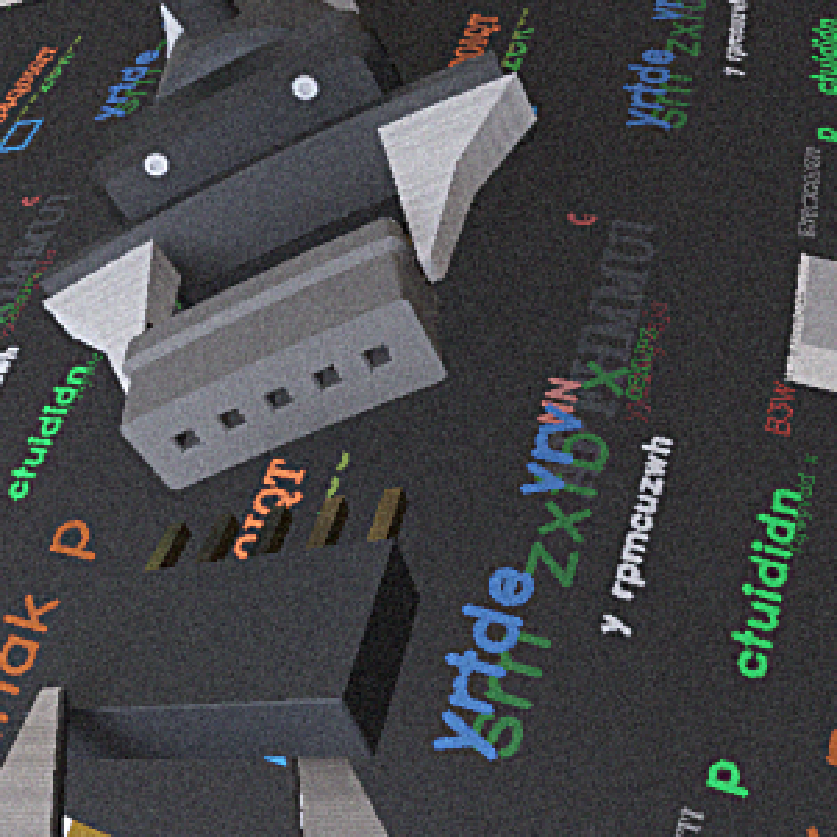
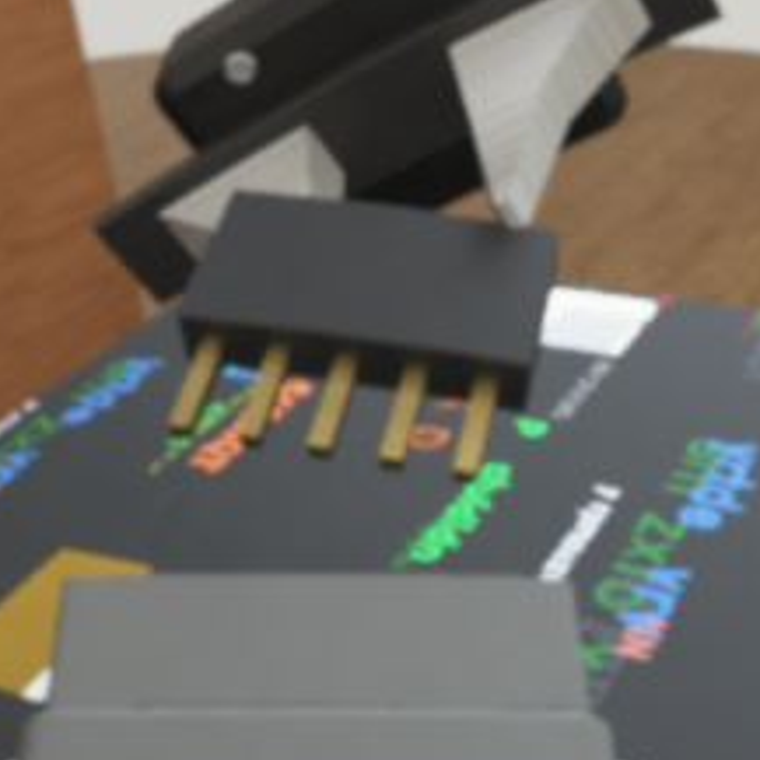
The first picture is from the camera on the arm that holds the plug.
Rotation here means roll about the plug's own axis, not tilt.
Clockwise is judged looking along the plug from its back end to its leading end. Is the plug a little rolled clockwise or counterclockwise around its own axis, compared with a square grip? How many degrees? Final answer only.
Counterclockwise, 30 deg
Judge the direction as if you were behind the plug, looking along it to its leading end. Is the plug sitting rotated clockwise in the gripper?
No
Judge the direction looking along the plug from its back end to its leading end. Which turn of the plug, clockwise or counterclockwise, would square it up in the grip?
Clockwise
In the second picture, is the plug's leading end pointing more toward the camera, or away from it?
Toward
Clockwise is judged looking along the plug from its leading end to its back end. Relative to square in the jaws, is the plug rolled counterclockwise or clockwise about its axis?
Clockwise
